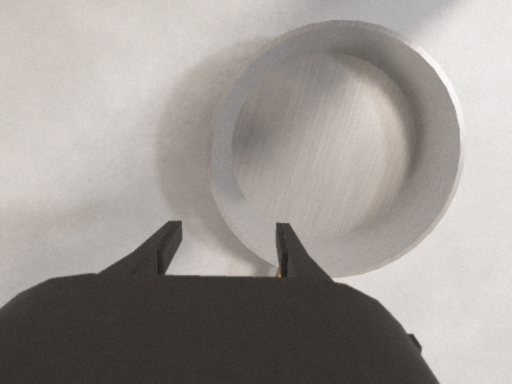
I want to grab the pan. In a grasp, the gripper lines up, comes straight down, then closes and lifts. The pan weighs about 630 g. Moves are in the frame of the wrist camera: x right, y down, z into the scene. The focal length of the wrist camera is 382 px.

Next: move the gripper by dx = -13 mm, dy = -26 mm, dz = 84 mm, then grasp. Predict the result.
It swings in the fingers, since they grip too far from its center of mass.

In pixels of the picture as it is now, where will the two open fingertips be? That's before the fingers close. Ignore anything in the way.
(187, 178) and (249, 179)

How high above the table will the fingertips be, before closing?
40 mm

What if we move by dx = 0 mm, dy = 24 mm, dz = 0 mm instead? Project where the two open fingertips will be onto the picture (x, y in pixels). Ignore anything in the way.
(182, 283) and (275, 284)

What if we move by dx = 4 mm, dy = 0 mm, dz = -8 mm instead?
(188, 231) and (286, 233)

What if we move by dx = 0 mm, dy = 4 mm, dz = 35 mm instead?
(194, 231) and (272, 232)

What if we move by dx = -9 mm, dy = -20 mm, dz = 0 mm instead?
(162, 186) and (256, 188)

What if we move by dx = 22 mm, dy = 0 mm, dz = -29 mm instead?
(227, 237) and (339, 240)

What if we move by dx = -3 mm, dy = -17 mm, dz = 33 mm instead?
(189, 191) and (267, 193)

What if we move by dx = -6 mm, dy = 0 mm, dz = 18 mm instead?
(177, 226) and (261, 228)

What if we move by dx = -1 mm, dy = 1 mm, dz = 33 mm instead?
(193, 226) and (271, 228)
